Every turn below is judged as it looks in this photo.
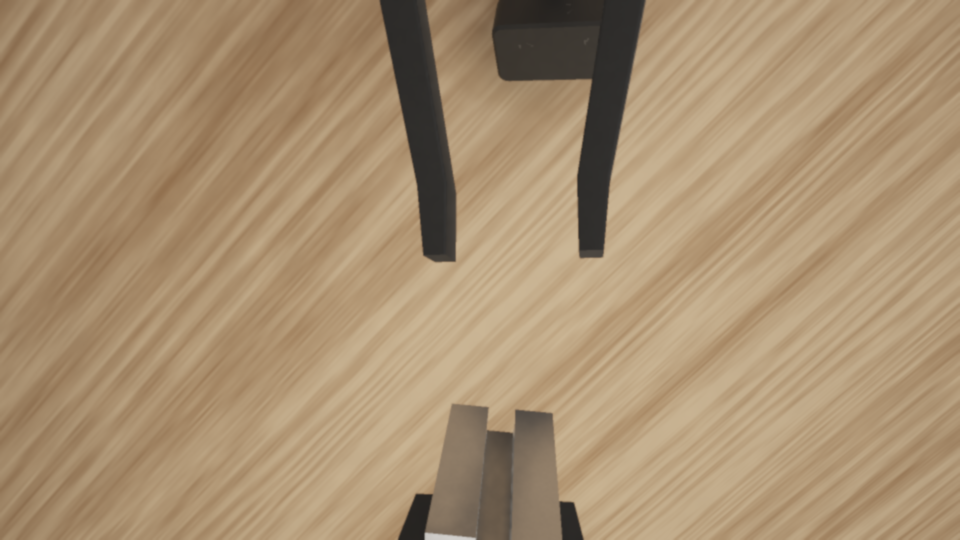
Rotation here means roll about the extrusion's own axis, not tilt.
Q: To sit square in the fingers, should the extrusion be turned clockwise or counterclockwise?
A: Counterclockwise
